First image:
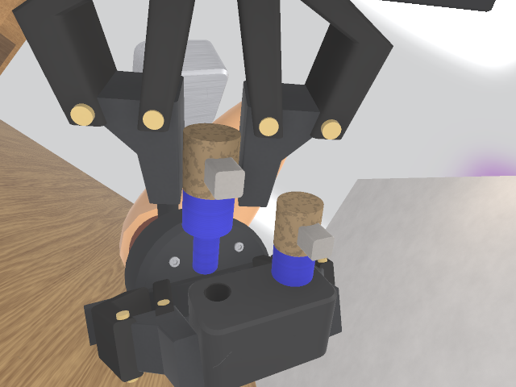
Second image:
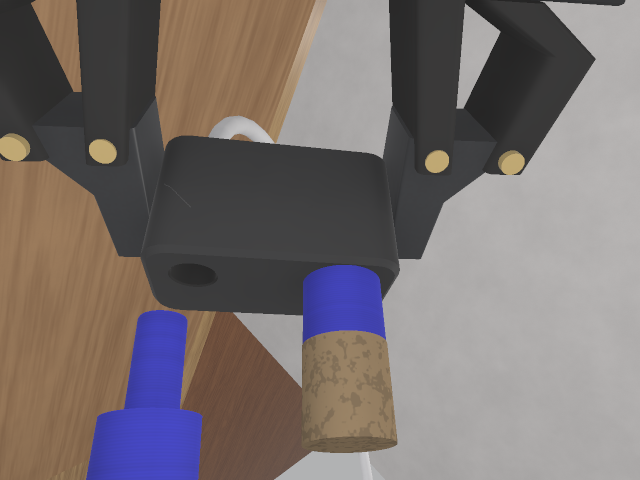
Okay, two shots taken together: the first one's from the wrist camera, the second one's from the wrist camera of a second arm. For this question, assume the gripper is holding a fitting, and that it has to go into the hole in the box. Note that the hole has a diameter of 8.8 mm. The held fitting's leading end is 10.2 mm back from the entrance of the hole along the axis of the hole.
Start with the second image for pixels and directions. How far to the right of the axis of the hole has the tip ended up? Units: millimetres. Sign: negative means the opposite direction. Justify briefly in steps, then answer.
Tip at [163, 318], hole at [193, 275]
Gap along the axis ≈ 10.2 mm
Pushed straight in, it lands at [172, 268]
Its miss has a component of 21.5 px to the left
Scale that way ≈ 5.42 px/mm
Offset = 21.5 / 5.42 = 4.0 mm
So: -4.0
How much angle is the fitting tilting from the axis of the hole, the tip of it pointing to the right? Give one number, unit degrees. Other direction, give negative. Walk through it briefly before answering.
Tip at [163, 318]
20 mm back along its center line: [148, 441]
If it were straight, that would be at [140, 440]
The difference has a component of 7.7 px to the right
At about 6.88 px/mm, that's 7.7 / 6.88 = 1.1 mm
Its rear end leans asin(1.1 / 20) = 3° that way, so its tip points to the left
So: -3
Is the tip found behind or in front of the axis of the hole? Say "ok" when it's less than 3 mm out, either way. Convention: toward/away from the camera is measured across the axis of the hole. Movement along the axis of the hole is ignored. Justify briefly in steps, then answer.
The second image: tip at [163, 318], hole at [193, 275]
The first image: tip at [205, 266], hole at [217, 291]
Let g be the gap along the axis, d the offset away from the second image's camera, and s the offset to the right in the second image
s ≈ -4.0 mm
In the second image it looks 8.2 mm out along the axis: 0.88 g + 0.47 d + 0.01 s = 8.2
In the first image it looks 8.3 mm out along the axis: 0.75 g - 0.66 d + 0.1 s = 8.3
Solving: g = 10.2 mm, d = -1.6 mm
So: ok
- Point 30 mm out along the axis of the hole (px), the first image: [217, 216]
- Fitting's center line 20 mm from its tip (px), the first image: [207, 215]
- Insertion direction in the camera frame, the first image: [-0.05, 0.89, 0.45]
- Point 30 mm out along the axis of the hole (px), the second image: [167, 442]
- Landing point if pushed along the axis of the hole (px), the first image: [205, 290]
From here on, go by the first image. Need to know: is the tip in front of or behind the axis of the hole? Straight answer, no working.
Behind
